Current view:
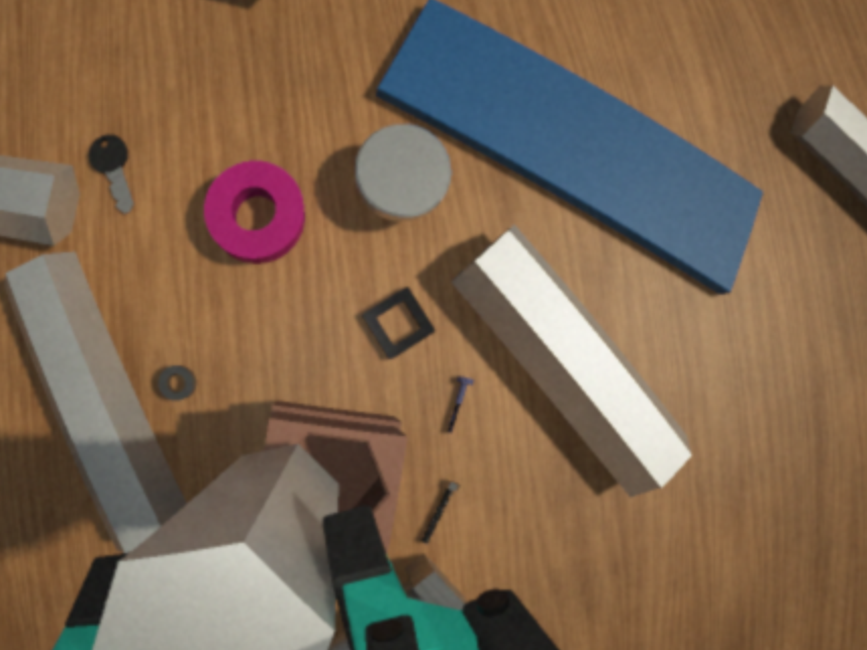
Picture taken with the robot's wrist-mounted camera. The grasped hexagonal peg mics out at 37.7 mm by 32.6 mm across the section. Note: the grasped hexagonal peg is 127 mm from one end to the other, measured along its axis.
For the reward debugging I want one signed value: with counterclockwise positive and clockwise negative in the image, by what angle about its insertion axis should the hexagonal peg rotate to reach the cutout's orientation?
-22°

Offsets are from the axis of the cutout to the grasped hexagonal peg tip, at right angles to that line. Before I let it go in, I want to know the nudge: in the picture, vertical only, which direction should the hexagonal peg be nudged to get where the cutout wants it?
Up

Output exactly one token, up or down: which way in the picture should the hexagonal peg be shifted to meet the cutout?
up

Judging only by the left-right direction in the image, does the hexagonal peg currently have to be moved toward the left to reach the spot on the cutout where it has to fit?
No

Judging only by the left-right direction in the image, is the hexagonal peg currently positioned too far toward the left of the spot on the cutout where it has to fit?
Yes

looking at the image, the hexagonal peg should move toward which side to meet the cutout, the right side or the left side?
the right side
